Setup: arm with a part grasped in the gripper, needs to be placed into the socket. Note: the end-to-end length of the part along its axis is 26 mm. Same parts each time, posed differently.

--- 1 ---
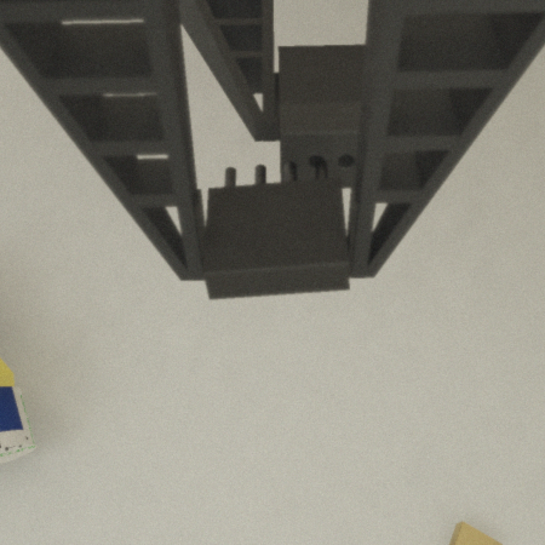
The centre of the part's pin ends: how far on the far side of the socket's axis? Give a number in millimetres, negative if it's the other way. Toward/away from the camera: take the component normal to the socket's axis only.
-2.0
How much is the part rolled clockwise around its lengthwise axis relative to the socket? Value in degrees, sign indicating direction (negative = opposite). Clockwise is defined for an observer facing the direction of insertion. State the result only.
-4.8
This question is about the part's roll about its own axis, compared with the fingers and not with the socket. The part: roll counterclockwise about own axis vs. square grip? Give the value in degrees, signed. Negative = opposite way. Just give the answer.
4.8
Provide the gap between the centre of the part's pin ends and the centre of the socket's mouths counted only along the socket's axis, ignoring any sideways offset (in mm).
2.1 mm

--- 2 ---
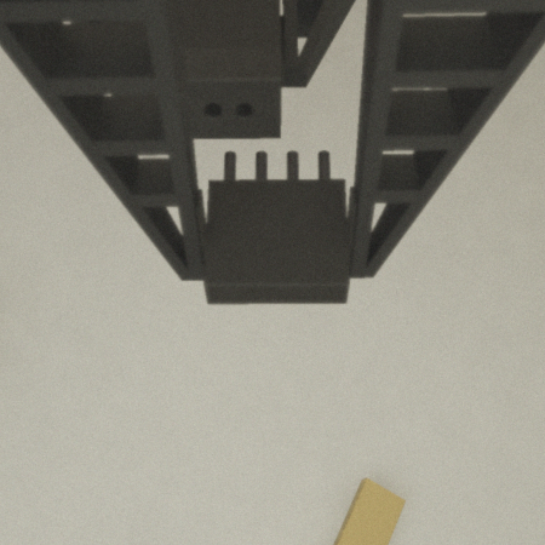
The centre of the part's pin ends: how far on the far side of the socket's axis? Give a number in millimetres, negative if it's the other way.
2.2
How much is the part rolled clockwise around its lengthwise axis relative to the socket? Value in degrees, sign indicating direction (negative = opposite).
-0.8
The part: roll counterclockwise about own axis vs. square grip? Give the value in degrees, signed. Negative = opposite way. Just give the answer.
0.1
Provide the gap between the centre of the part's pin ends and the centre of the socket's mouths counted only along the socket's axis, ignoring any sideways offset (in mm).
7.2 mm

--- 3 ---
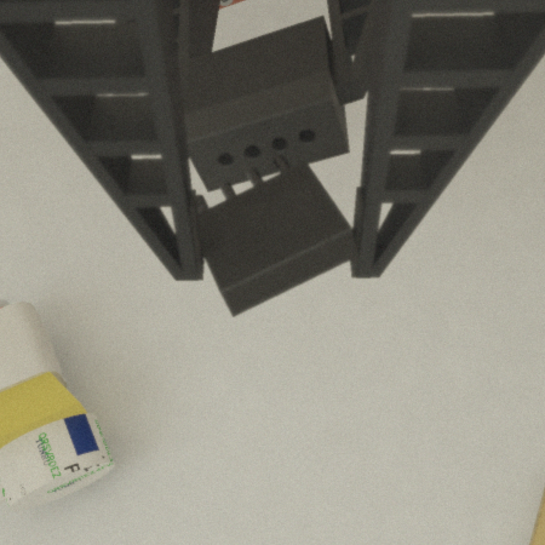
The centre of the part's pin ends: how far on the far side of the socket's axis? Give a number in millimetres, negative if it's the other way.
-0.5
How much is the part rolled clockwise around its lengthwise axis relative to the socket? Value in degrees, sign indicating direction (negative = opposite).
2.5
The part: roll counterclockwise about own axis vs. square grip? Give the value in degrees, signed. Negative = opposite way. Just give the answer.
17.0
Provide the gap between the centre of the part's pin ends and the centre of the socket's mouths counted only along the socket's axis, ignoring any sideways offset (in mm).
8.9 mm

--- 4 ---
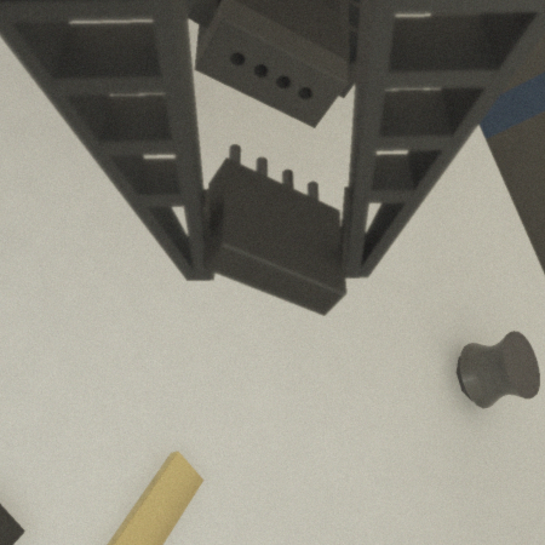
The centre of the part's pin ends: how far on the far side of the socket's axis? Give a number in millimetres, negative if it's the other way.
-2.3
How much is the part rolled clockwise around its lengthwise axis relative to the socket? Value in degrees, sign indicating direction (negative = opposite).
1.1
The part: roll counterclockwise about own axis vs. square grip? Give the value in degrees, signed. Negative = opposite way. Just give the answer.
-31.8
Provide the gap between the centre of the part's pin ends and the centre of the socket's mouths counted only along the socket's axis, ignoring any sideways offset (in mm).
30.0 mm

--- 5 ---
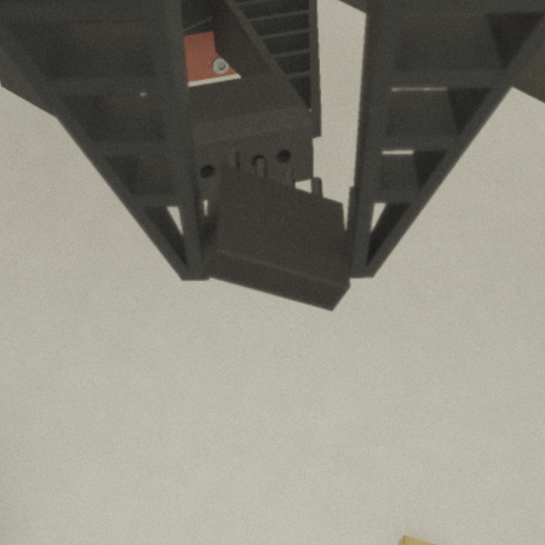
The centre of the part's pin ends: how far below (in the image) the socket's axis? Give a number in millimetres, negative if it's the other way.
-7.8
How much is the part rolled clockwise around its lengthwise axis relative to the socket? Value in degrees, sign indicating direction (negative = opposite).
23.9
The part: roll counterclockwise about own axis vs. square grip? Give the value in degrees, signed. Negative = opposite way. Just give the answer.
-23.9
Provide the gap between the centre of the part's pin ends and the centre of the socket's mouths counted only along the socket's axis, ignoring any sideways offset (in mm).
17.3 mm

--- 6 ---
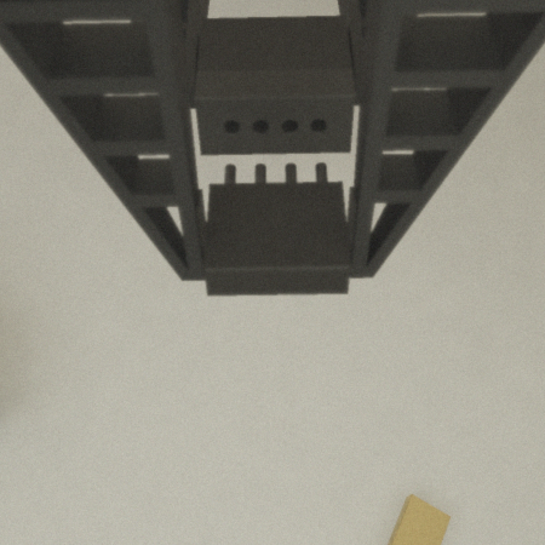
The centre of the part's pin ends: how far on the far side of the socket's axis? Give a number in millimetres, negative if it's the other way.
0.0
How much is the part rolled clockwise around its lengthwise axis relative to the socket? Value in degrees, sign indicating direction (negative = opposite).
0.0
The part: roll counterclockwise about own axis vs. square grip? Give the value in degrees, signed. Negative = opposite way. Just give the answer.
0.0
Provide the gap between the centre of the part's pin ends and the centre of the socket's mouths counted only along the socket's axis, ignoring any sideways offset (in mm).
11.0 mm

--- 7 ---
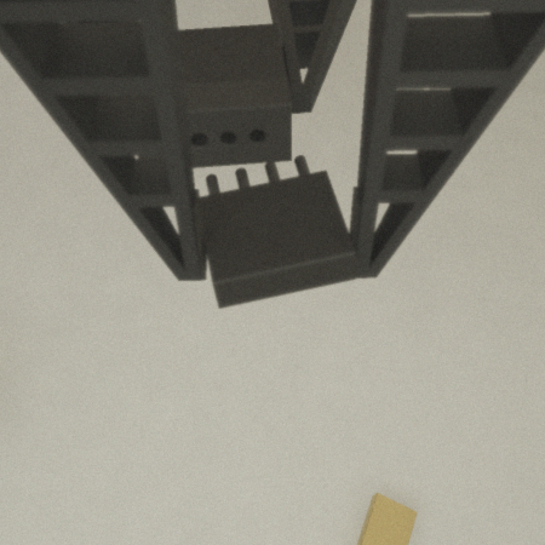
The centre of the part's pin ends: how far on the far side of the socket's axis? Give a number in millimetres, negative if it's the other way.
-0.2
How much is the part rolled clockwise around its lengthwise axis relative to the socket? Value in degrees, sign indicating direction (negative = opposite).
-5.4
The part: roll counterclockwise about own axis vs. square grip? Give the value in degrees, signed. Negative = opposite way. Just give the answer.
5.4
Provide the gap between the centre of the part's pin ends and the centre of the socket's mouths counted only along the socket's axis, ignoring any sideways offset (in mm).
9.2 mm
